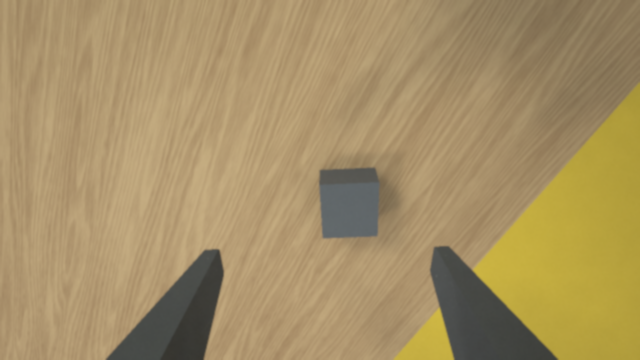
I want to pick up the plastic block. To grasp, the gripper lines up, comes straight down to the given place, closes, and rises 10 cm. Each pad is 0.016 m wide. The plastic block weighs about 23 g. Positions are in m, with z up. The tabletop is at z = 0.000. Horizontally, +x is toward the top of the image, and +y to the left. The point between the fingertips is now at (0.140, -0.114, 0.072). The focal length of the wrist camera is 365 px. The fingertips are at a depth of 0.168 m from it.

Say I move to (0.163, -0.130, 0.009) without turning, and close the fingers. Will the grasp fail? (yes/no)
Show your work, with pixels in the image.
Open fingertips: (269, 156) and (436, 153)
Their height above the table: 0.009 m
Way in: clear.
Between the pads: nothing. They close 0.005 m to the side of it.
Answer: yes
